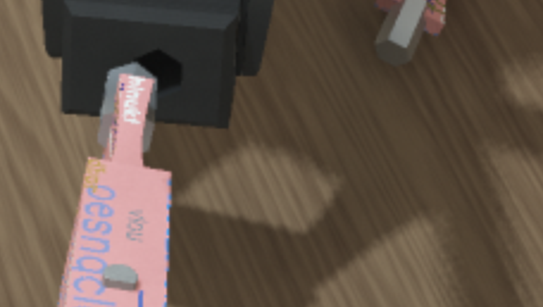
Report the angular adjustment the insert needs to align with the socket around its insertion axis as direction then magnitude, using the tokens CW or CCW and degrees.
CCW 9
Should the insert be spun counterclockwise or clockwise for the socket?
Counterclockwise
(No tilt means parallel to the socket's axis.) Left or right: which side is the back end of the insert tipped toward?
Right
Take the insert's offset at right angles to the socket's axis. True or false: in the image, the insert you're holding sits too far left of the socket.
True
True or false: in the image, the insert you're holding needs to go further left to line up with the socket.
False
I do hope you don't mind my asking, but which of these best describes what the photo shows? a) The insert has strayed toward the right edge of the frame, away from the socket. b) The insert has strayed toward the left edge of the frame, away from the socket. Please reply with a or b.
b
